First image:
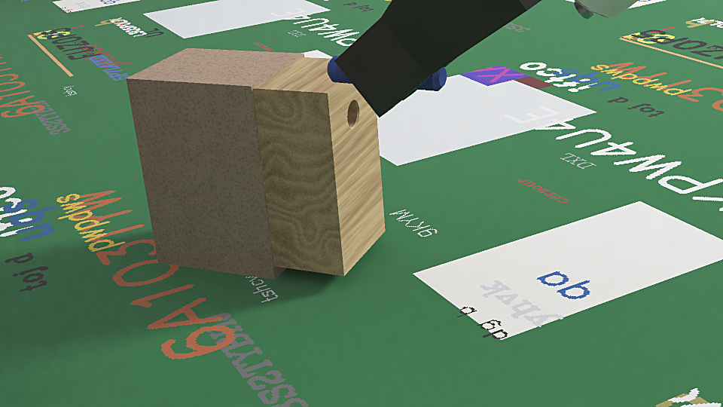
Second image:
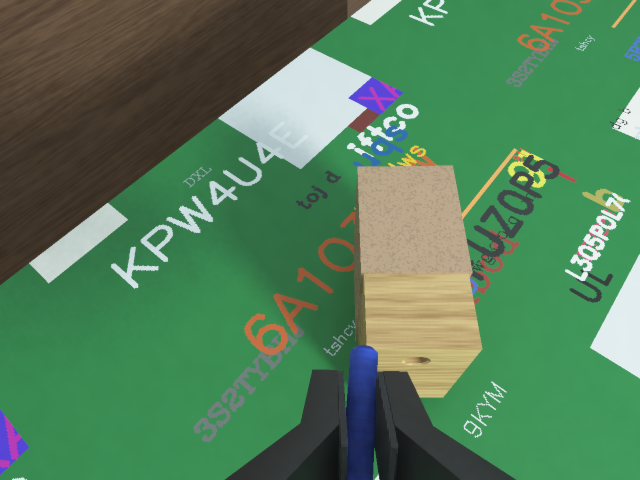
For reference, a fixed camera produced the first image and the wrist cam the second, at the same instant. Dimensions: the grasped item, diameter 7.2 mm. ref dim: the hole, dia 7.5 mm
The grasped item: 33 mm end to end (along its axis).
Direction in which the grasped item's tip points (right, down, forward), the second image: [0.11, -0.84, 0.53]
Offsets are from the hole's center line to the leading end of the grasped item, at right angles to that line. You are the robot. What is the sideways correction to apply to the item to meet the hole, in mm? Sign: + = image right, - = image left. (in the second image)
+14 mm
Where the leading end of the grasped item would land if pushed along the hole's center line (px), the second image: (364, 339)
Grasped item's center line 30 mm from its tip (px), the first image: (432, 76)
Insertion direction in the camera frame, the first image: [-0.91, -0.10, 0.39]
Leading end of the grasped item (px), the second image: (364, 348)
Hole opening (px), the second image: (416, 361)
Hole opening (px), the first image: (353, 114)
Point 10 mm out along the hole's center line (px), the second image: (419, 395)
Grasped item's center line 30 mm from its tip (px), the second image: (357, 476)
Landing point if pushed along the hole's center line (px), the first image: (323, 68)
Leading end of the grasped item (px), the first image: (331, 68)
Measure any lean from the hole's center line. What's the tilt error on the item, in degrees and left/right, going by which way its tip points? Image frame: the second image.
5° right
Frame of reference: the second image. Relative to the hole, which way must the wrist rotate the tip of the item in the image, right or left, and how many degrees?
Left, 5 degrees
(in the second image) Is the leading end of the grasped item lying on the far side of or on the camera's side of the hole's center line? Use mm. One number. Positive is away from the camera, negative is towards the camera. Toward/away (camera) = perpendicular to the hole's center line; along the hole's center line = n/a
-21
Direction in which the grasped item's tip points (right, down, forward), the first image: [-0.87, -0.13, 0.47]
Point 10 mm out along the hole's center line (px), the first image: (385, 116)
